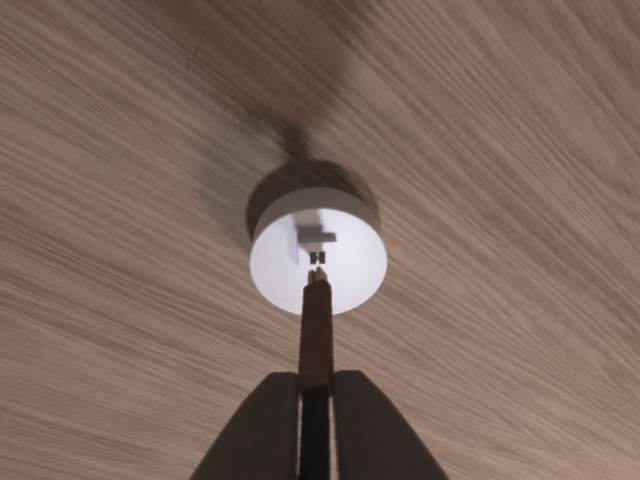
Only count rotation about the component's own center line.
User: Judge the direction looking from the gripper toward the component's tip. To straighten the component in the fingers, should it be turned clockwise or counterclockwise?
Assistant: Clockwise
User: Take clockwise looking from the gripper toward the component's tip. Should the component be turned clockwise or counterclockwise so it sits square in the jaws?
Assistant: Clockwise
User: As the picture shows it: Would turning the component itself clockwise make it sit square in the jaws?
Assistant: Yes
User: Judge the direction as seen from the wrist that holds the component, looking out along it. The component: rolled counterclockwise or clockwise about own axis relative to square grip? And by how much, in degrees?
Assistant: 31° counterclockwise
